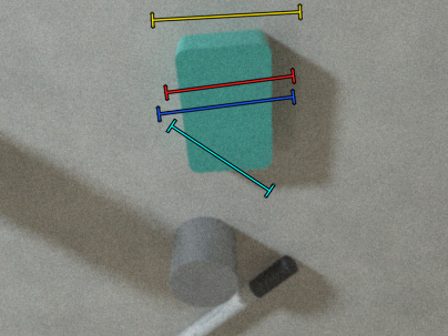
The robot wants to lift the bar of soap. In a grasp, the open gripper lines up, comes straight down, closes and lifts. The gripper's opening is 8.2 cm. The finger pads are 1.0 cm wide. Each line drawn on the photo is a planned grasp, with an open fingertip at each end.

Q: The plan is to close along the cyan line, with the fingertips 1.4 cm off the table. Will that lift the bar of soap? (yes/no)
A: no
